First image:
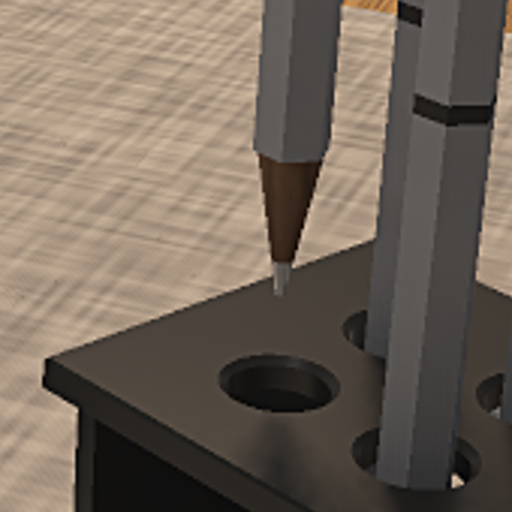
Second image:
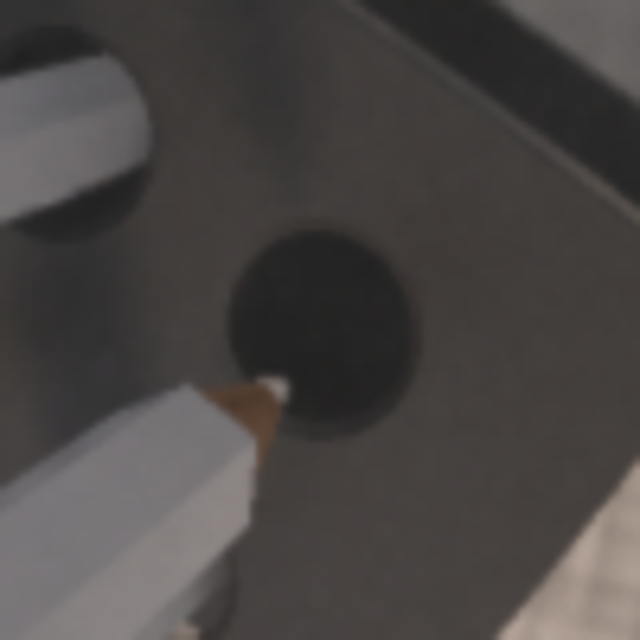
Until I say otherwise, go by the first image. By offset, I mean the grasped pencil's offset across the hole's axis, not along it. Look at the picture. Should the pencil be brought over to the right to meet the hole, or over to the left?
right
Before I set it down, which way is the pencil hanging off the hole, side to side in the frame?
Left
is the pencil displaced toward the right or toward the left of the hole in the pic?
toward the left
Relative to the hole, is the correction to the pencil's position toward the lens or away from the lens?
Toward the lens
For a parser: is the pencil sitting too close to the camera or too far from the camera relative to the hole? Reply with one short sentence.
It is too far from the camera.
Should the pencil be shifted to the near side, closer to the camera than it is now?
Yes
